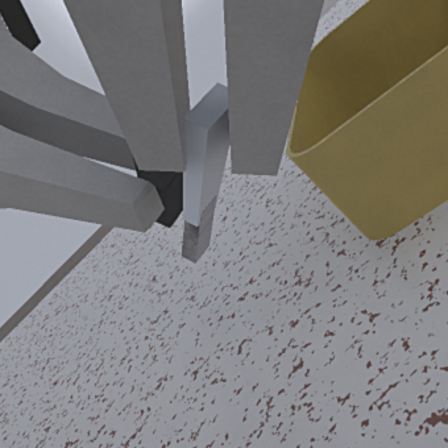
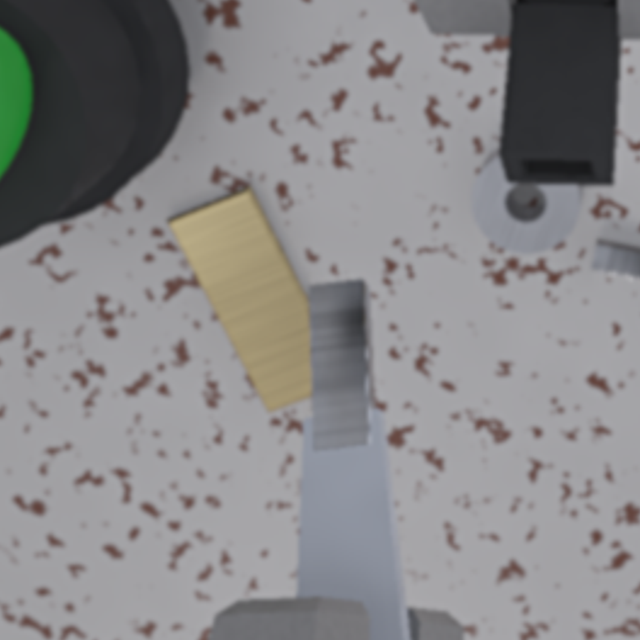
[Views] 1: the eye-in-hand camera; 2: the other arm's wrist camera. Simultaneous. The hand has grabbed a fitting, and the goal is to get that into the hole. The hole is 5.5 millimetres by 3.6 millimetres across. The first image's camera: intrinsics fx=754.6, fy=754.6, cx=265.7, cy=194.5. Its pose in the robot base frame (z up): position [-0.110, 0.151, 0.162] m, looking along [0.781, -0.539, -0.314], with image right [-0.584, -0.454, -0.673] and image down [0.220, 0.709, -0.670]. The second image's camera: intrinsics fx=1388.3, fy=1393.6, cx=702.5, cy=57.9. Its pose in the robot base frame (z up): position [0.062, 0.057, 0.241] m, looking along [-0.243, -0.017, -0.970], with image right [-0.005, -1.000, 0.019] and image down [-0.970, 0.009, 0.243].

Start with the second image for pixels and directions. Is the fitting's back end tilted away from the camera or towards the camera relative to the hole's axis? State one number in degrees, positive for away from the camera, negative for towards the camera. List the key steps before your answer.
If it were straight, the fitting would be seen about 74° from end-on
It's seen about 77° from end-on
Its back end leans 77 - 74 = 3° away from the camera, so its tip points towards the camera
Final answer: +3
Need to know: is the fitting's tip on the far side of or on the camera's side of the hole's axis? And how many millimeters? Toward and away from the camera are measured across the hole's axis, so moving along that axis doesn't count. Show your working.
The second image: tip at (339, 285), hole at (557, 169)
The first image: tip at (195, 251), hole at (153, 134)
Let g be the gap along the axis, d the offset away from the second image's camera, and s the offset to the right in the second image
s ≈ -17.3 mm
In the second image it looks 12.0 mm out along the axis: 0.93 g + 0.36 d + 0.03 s = 12.0
In the first image it looks -22.7 mm out along the axis: 0.64 g - 0.6 d + 0.48 s = -22.7
Solving: g = 3.0 mm, d = 27.1 mm
Final answer: far side, 27.1 mm
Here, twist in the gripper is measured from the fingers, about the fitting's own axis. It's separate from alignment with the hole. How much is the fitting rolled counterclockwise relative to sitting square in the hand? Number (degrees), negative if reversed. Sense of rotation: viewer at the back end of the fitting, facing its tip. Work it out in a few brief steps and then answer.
Across its tip, its midline runs from (311, 288) to (367, 281)
Square in the fingers, that would run from (317, 290) to (362, 279)
So it's rolled about 26° clockwise
Final answer: -26
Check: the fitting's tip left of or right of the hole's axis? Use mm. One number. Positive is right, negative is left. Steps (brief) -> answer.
Tip at (339, 285), hole at (557, 169)
Gap along the axis ≈ 3.0 mm
Pushed straight in, it lands at (343, 254)
Its miss has a component of 201.9 px left
Scale that way ≈ 11.66 px/mm
Offset = 201.9 / 11.66 = 17.3 mm
Final answer: -17.3
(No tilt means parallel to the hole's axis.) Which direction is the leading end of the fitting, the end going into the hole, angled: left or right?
left
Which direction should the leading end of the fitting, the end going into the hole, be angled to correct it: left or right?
right
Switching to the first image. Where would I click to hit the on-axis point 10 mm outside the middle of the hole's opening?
(147, 103)
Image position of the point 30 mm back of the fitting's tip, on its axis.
(208, 138)
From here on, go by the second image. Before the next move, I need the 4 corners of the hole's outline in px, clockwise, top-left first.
(520, 160), (591, 162), (593, 178), (525, 176)
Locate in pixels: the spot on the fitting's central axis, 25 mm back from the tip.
(350, 567)
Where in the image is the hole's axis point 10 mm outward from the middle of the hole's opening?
(548, 292)
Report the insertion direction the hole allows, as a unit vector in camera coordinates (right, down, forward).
[0.02, -0.90, 0.43]
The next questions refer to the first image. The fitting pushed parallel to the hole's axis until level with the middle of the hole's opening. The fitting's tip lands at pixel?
(196, 259)
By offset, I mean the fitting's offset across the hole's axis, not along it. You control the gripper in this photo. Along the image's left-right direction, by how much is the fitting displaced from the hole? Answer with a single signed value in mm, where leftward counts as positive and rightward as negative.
-4.2 mm
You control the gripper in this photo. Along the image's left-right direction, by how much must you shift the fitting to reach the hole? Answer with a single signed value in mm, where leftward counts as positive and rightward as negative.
+4.2 mm
